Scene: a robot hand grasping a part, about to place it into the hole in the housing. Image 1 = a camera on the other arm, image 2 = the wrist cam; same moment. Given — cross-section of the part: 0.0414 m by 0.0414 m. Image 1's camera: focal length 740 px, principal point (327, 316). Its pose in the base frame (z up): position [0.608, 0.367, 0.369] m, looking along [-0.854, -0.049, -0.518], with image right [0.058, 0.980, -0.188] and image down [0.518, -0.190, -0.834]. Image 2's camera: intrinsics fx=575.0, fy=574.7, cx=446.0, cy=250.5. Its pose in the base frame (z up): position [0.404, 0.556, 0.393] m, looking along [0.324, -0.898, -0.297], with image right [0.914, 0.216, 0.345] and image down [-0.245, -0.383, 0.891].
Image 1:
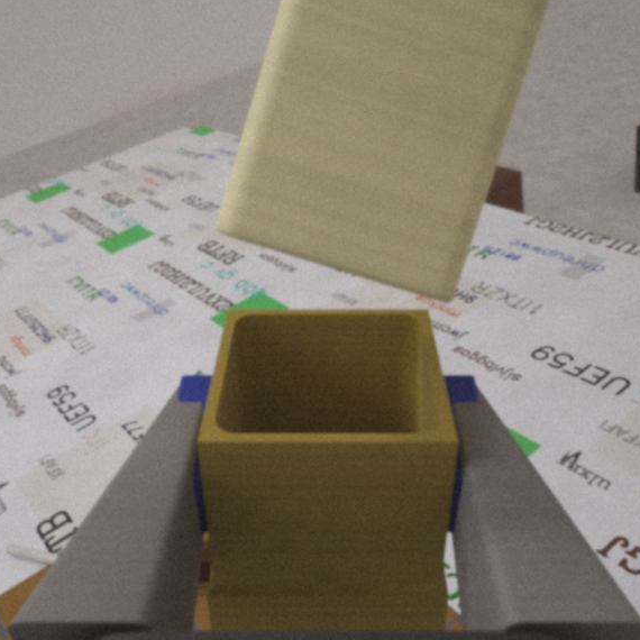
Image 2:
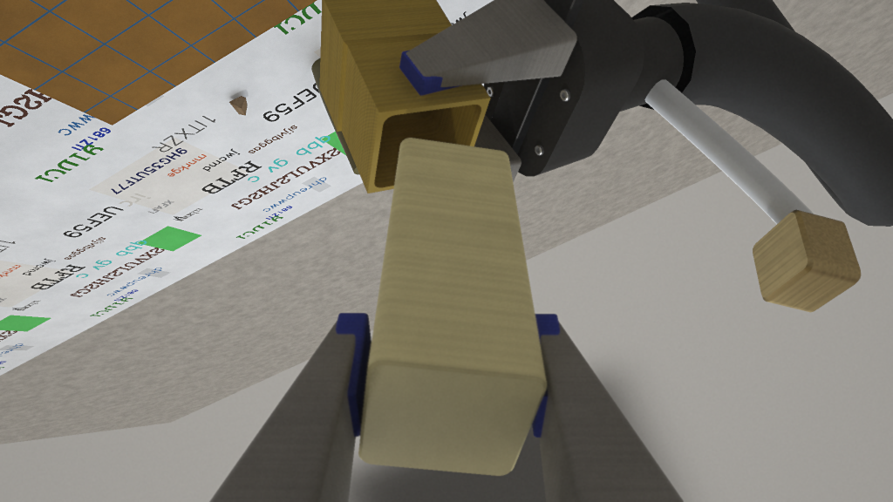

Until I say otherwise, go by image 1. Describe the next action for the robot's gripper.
Swing the part's tail end 17° left and 27° closer to the camera, pivoting on its tip. Then guide it straight in.
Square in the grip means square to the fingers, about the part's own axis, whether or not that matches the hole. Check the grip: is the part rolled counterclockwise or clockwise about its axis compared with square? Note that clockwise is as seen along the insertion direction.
clockwise
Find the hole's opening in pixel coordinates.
(327, 366)
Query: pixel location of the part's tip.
(328, 266)
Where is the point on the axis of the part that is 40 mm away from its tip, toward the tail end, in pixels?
(391, 58)
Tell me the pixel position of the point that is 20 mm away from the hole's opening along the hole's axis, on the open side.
(327, 281)
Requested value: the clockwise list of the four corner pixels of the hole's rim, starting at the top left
(236, 314), (419, 314), (443, 433), (212, 433)
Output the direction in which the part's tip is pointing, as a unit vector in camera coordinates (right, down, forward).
[-0.29, 0.95, 0.08]
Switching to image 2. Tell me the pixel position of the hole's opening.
(426, 147)
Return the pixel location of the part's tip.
(447, 190)
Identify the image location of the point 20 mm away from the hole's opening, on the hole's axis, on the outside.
(444, 184)
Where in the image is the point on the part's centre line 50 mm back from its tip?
(447, 271)
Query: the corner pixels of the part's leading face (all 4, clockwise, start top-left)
(403, 137), (508, 152), (487, 236), (392, 224)
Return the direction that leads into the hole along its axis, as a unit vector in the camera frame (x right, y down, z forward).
[-0.38, -0.80, 0.46]
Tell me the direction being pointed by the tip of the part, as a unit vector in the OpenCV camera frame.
[0.00, -0.61, 0.79]
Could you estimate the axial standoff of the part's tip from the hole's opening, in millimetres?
23.3 mm
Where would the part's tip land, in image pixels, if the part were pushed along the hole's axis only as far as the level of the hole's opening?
(426, 147)
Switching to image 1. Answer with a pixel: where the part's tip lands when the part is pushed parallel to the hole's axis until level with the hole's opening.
(328, 366)
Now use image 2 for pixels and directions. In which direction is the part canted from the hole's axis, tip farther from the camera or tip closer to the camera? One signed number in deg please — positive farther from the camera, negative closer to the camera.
28
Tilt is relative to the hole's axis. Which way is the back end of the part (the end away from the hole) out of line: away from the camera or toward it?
Toward it
